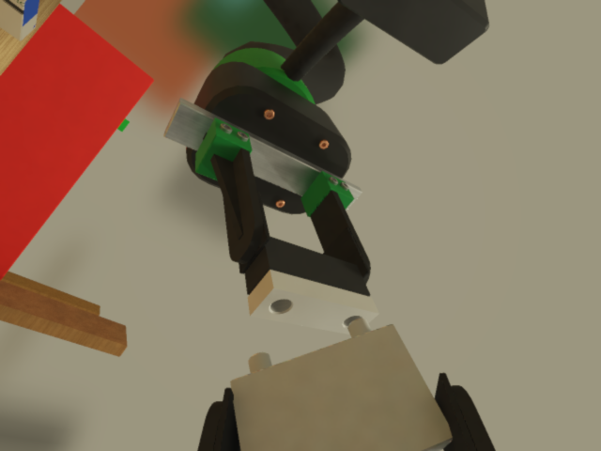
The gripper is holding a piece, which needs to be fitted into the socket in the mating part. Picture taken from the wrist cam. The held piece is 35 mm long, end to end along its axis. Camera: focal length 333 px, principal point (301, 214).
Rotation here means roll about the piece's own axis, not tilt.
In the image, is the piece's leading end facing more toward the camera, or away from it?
Away
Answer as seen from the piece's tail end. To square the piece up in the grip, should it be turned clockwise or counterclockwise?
Counterclockwise
